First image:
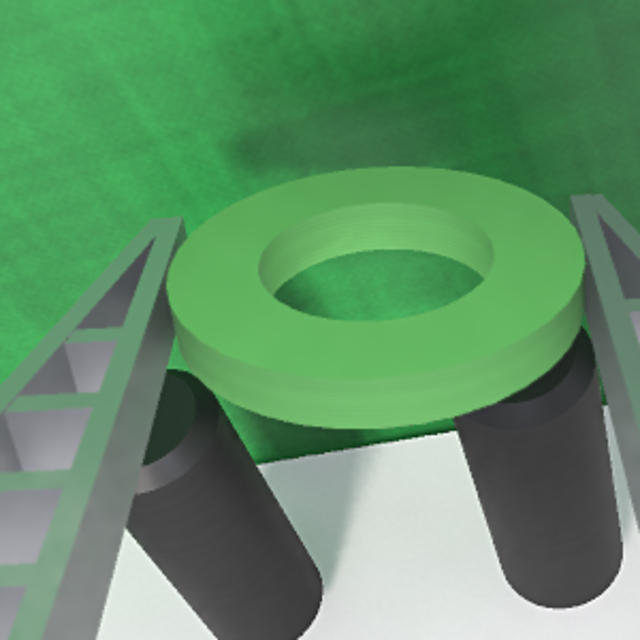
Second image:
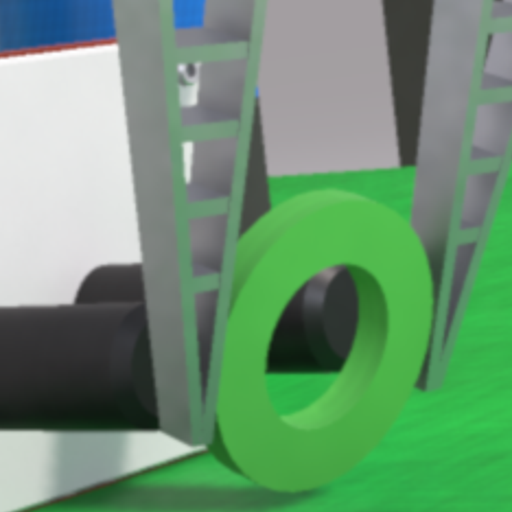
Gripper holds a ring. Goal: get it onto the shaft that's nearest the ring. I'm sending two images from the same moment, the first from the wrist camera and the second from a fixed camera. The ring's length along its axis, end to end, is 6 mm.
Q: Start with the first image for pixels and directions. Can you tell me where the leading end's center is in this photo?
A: (380, 305)

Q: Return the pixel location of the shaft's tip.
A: (514, 353)

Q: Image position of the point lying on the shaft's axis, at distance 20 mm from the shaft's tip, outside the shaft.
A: (485, 228)

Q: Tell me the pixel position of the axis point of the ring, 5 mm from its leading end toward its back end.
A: (376, 262)

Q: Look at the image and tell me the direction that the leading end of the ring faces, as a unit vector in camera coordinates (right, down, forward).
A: [0.04, 0.82, 0.57]

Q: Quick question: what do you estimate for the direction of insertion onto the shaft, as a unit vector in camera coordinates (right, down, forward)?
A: [0.19, 0.60, 0.78]

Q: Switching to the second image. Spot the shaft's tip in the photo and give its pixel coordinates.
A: (163, 366)

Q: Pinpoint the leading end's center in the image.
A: (298, 334)

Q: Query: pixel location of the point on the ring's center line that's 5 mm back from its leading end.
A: (324, 345)

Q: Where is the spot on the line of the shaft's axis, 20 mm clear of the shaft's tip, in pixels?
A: (283, 365)

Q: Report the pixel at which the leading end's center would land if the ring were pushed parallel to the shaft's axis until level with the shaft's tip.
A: (216, 336)

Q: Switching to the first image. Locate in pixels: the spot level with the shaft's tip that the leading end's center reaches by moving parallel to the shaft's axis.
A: (410, 387)

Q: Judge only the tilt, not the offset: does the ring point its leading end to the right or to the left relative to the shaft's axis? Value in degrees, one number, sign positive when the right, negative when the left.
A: -12

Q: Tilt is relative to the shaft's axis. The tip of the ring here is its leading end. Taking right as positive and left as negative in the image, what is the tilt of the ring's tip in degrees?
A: -12°

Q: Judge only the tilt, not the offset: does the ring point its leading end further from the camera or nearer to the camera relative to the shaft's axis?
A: Nearer

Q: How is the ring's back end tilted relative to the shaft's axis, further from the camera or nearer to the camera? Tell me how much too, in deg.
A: Further, 15°
